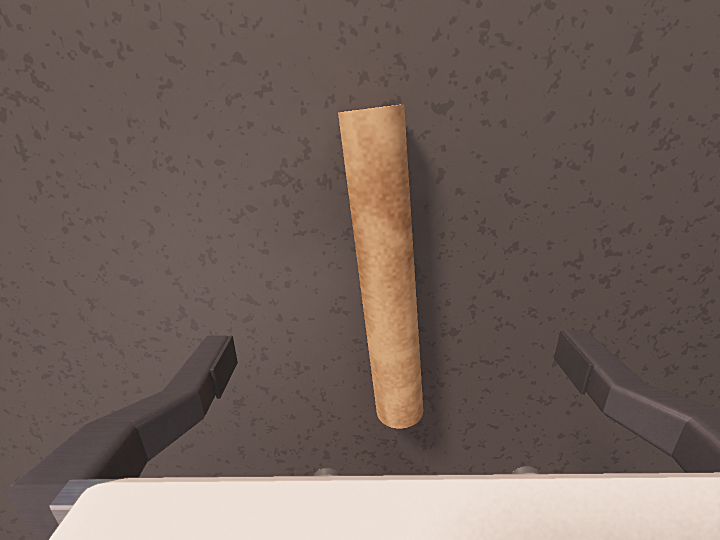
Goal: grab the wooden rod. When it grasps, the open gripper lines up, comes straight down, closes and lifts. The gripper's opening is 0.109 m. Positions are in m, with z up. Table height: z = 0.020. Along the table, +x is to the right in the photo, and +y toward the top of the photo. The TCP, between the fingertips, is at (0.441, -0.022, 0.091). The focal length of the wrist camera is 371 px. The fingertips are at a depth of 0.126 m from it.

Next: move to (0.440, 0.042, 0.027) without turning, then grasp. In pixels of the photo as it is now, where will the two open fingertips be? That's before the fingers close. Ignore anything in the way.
(260, 135) and (514, 130)

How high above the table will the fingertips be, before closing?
0.007 m

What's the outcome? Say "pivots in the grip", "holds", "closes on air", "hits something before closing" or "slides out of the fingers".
holds
